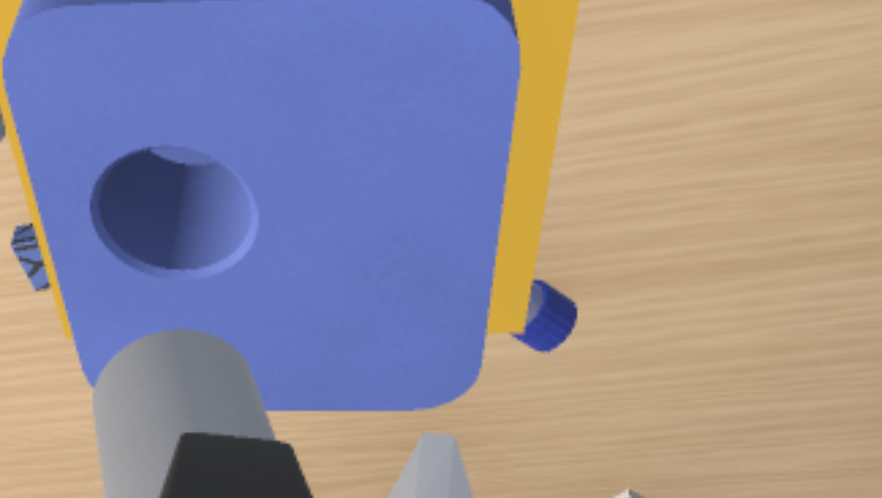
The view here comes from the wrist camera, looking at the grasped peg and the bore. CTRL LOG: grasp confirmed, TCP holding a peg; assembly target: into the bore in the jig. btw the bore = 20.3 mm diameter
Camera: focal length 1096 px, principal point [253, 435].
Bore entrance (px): [174, 216]
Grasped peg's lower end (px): [174, 400]
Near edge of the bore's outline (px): [182, 153]
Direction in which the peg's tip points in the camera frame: [-0.20, -0.58, 0.79]
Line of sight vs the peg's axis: 35 degrees
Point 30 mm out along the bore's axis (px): [148, 385]
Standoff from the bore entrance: 38.3 mm
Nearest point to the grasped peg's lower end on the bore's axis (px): [140, 442]
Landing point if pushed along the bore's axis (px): [204, 173]
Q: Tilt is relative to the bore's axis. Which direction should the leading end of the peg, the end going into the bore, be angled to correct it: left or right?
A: right
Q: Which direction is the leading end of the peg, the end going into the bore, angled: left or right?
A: left
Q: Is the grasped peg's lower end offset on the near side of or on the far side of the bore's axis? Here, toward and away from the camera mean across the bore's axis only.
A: Near side
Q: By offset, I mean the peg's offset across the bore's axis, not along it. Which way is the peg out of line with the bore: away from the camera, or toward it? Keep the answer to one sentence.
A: It is out of line toward the camera.
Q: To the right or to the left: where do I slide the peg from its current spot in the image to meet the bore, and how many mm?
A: To the left, 3.0 mm
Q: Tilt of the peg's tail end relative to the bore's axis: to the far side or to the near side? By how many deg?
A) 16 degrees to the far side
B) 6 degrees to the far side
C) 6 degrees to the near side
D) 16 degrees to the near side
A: D
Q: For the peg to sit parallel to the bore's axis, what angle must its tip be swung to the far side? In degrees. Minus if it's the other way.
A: -16
